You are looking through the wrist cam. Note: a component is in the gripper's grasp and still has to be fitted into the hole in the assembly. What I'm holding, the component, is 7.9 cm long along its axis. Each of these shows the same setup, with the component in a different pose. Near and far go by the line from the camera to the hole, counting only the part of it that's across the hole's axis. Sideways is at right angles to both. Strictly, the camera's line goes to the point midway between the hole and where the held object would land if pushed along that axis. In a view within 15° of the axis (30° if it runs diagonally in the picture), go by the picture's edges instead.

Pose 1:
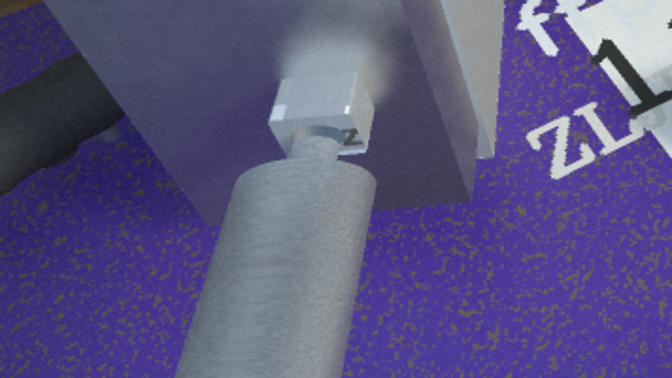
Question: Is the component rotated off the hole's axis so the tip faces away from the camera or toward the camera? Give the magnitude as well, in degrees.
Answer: 0°

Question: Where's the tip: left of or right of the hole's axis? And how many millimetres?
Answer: 0 mm

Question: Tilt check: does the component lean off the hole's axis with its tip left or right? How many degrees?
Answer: 0°

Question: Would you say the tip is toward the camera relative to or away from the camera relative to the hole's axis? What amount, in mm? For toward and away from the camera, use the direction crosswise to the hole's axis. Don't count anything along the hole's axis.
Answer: 0 mm

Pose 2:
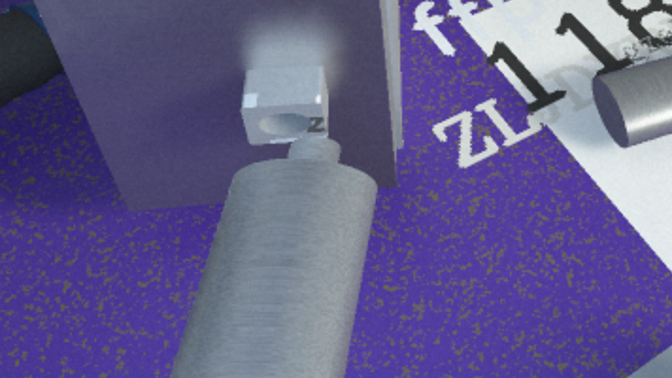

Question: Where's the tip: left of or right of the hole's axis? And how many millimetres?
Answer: 5 mm right

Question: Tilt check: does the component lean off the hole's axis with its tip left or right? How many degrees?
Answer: 8° right

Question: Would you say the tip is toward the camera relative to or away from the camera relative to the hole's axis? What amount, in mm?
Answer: 10 mm toward

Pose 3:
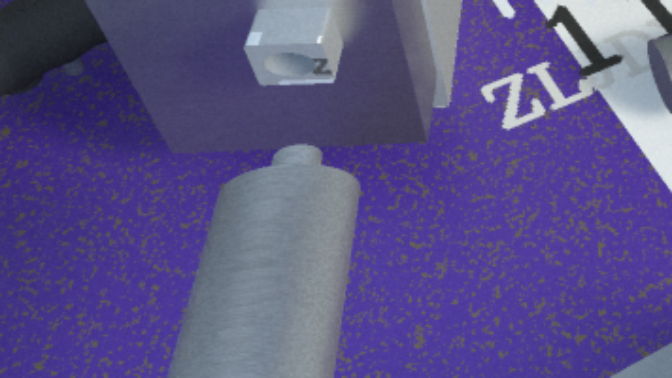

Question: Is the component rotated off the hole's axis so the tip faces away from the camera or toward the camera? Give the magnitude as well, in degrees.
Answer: 3° away

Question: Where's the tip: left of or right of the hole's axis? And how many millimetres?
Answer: 5 mm right

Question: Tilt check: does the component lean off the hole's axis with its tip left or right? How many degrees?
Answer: 2° left

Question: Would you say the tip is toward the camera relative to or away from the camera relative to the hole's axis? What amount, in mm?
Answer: 0 mm
